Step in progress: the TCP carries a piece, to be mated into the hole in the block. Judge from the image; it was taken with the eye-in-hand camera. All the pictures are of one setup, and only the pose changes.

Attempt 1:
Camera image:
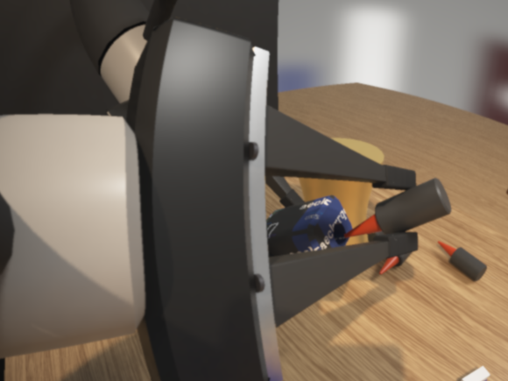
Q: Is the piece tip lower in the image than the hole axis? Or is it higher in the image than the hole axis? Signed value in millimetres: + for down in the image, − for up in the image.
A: 1.8

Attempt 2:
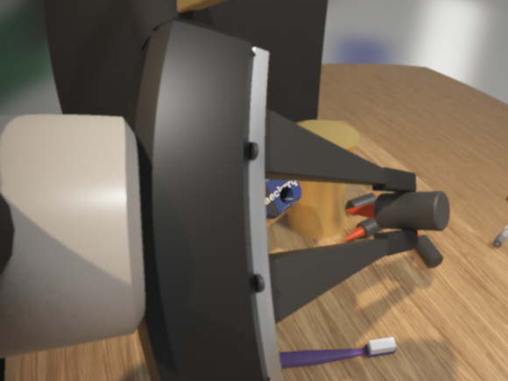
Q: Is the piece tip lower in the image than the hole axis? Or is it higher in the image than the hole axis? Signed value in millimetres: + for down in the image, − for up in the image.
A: 11.5
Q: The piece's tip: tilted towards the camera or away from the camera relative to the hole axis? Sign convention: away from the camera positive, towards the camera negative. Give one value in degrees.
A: 2

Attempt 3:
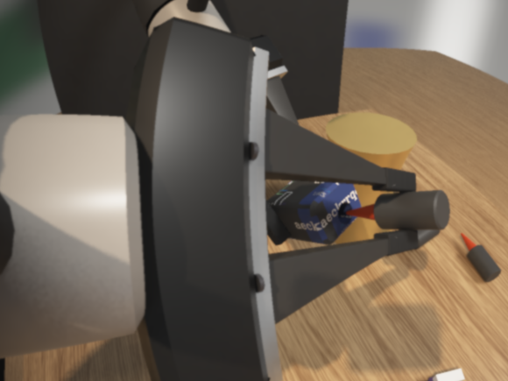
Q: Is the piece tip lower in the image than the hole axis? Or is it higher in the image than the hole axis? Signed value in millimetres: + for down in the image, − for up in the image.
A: -0.2
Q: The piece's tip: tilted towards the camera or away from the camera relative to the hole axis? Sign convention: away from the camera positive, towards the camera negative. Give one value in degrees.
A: 0

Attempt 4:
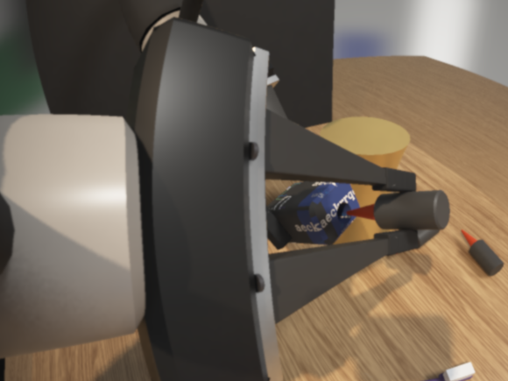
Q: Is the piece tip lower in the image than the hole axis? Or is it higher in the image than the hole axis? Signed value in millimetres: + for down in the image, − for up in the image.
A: 0.0
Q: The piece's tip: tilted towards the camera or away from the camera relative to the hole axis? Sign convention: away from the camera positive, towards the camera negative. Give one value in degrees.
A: 0

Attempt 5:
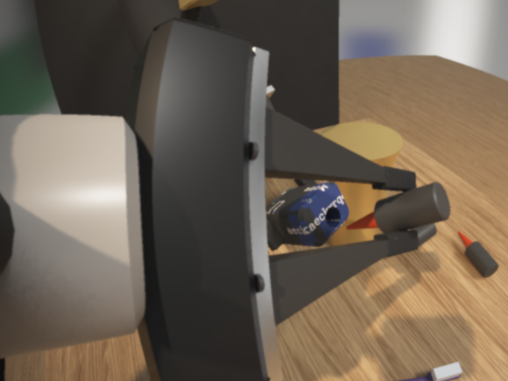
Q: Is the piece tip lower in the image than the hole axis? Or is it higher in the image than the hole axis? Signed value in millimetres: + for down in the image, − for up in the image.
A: 6.9
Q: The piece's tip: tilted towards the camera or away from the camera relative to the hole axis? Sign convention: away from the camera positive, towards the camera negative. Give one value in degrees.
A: -5

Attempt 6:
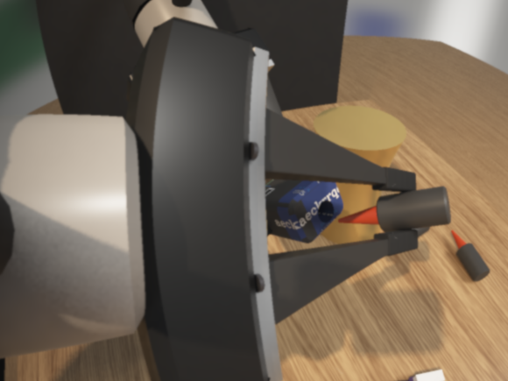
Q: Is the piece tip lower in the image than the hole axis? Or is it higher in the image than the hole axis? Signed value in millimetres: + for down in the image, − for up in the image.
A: 4.5
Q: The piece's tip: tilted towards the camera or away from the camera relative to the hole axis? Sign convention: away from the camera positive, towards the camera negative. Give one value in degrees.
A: -16

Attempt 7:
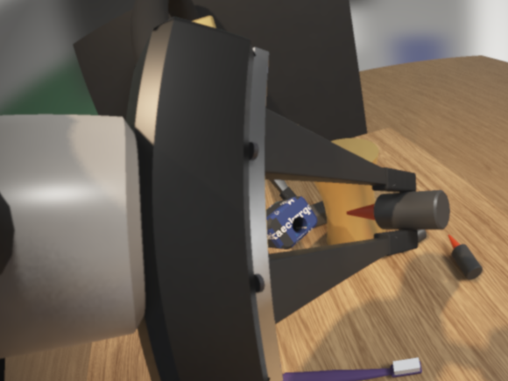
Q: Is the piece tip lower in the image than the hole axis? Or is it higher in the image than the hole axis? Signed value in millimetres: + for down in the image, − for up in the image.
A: -5.2
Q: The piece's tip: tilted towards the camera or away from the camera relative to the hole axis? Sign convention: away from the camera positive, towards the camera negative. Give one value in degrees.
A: -14

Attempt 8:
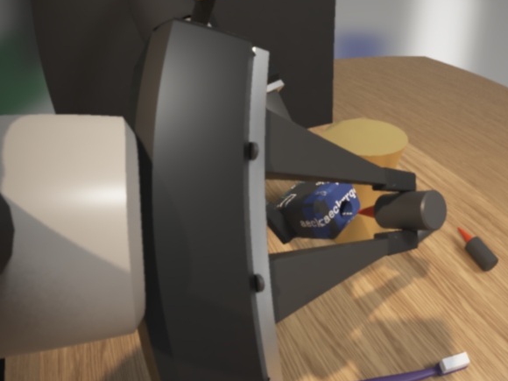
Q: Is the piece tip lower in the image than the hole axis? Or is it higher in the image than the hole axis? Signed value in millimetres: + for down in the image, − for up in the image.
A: 1.7
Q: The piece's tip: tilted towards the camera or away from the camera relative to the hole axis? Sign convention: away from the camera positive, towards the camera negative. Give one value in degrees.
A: 15
